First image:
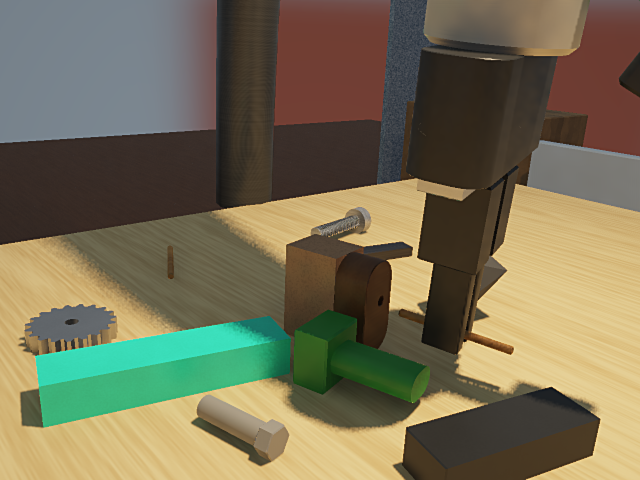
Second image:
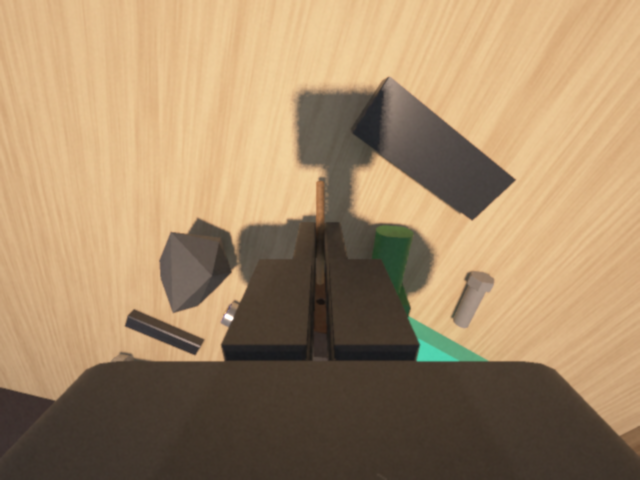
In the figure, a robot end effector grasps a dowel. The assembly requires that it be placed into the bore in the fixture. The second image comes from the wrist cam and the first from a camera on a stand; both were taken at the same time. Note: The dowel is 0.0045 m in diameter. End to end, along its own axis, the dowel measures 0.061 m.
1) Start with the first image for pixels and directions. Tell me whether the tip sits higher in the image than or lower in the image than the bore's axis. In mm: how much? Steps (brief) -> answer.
Tip at (399, 312), bore at (380, 301)
Gap along the axis ≈ 11.1 mm
Pushed straight in, it lands at (382, 306)
Its miss has a component of 4.7 px down in the image
Scale that way ≈ 1.83 px/mm
Offset = 4.7 / 1.83 = 2.6 mm
Answer: 2.6 mm lower
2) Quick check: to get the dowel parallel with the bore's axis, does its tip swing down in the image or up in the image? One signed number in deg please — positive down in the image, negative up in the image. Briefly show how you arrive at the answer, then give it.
Tip at (399, 312)
50 mm back along its center line: (490, 343)
If it were straight, that would be at (488, 340)
The difference has a component of 2.0 px down in the image
At about 2.01 px/mm, that's 2.0 / 2.01 = 1.0 mm
Its rear end leans asin(1.0 / 50) = 1° that way, so its tip points up in the image
Answer: 1
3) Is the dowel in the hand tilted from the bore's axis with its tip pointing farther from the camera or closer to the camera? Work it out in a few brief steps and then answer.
Tip at (399, 312)
50 mm back along its center line: (490, 343)
If it were straight, that would be at (488, 340)
The difference has a component of 3.2 px farther from the camera
At about 0.57 px/mm, that's 3.2 / 0.57 = 5.6 mm
Its rear end leans asin(5.6 / 50) = 6° that way, so its tip points closer to the camera
Answer: Closer
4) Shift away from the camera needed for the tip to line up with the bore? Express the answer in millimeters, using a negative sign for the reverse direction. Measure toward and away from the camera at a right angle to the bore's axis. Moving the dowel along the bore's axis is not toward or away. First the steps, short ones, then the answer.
The first image: tip at (399, 312), bore at (380, 301)
The second image: tip at (320, 283), bore at (321, 301)
Let g be the gap along the axis, d the offset away from the first image's camera, and s the offset downward in the first image
s ≈ 2.6 mm
In the first image it looks 11.4 mm out along the axis: 0.9 g + 0.44 d = 11.4
In the second image it looks -1.8 mm across the axis (right is positive): -0.9 d + 0.44 s = -1.8
Solving: g = 11.1 mm, d = 3.3 mm
Answer: -3.3
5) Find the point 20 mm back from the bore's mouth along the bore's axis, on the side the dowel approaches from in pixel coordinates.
(413, 311)
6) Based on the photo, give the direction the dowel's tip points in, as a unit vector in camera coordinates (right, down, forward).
[-0.85, -0.26, 0.45]
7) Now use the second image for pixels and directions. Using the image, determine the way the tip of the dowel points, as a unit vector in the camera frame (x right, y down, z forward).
[0.00, 0.91, 0.42]
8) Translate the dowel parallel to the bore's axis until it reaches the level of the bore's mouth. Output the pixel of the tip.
(318, 297)
